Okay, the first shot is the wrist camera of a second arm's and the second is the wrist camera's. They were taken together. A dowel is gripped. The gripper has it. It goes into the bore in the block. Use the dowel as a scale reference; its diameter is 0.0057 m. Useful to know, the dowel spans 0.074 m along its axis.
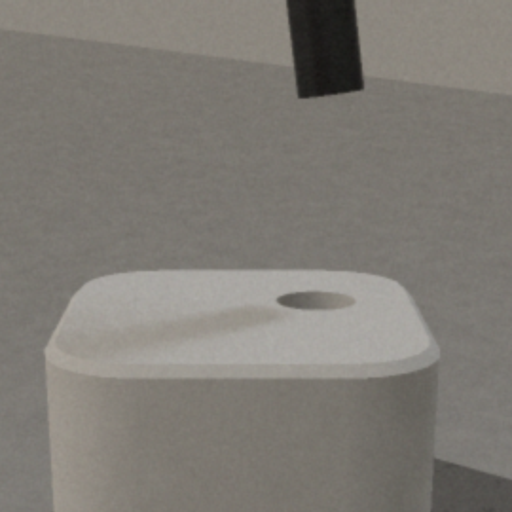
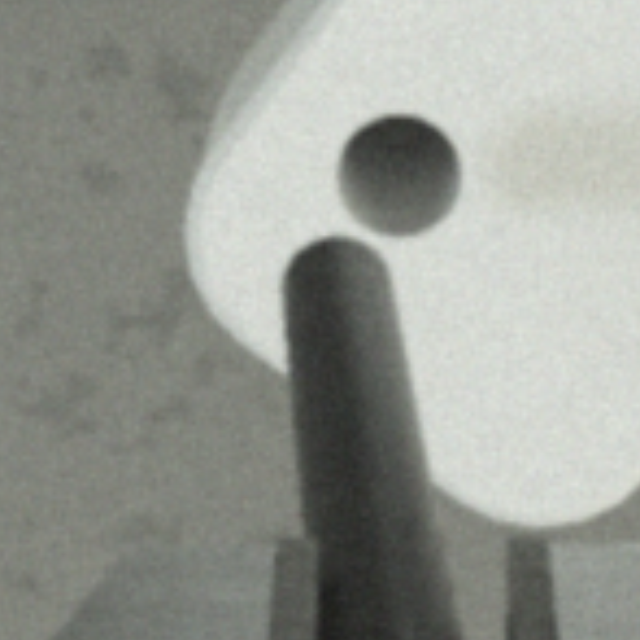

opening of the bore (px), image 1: [316, 300]
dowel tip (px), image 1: [331, 94]
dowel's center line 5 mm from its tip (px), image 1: [324, 32]
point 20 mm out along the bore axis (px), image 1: [321, 60]
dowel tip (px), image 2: [336, 289]
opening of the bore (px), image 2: [399, 175]
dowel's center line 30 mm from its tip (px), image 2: [376, 558]
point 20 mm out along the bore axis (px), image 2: [398, 259]
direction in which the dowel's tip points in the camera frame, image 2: [-0.08, -0.39, 0.92]
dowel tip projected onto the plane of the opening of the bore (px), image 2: [343, 215]
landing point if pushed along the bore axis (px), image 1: [326, 291]

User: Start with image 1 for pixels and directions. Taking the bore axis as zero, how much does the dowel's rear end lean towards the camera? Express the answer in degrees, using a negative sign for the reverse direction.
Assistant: -3

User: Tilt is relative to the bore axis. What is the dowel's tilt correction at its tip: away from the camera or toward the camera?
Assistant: The tip needs 3° away from the camera.

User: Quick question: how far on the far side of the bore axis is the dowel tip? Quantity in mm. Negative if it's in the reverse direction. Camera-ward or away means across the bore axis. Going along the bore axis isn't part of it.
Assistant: 4

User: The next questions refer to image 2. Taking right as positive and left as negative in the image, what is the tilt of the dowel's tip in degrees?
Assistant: -4°

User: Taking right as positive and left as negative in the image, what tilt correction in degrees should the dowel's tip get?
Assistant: 4°
